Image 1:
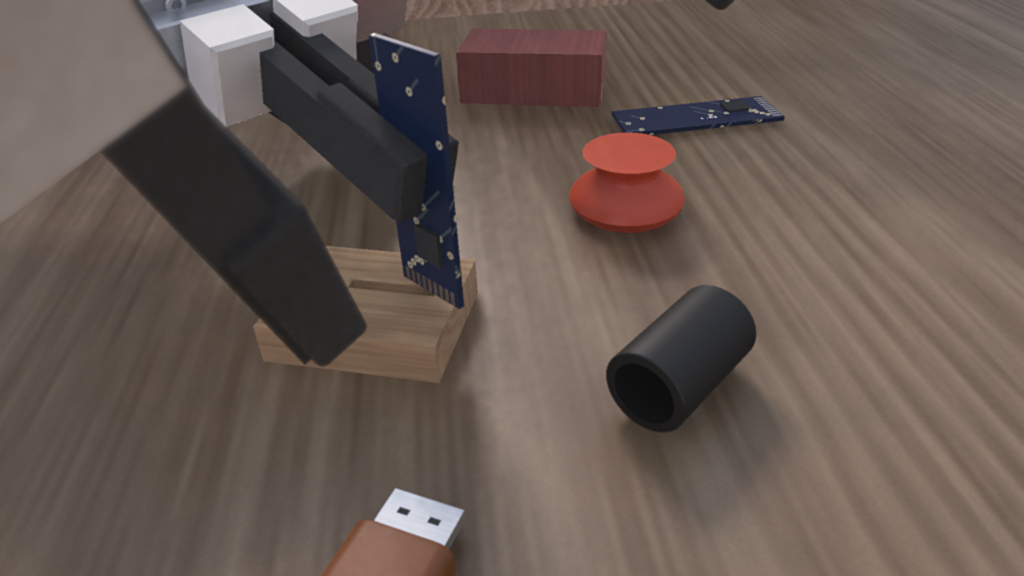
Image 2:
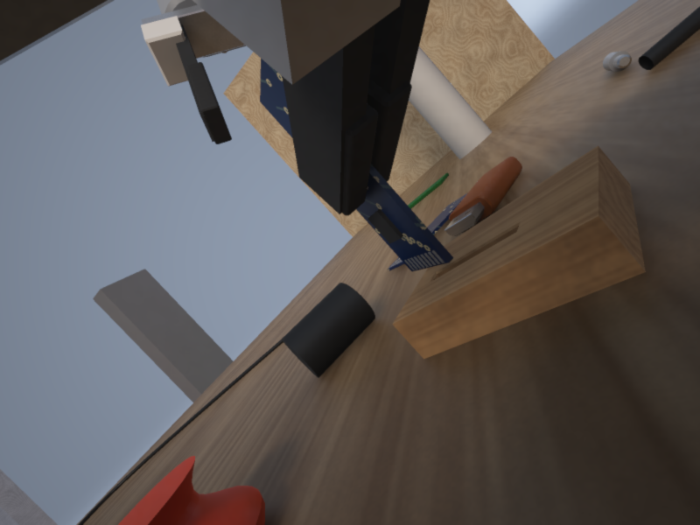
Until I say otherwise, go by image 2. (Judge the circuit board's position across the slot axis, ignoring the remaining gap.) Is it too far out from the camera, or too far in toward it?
Too far out from the camera, 8.4 mm.
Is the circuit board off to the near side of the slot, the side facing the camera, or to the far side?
far
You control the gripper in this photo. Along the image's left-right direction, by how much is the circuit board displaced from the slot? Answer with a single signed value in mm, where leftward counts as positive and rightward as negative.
+8.3 mm
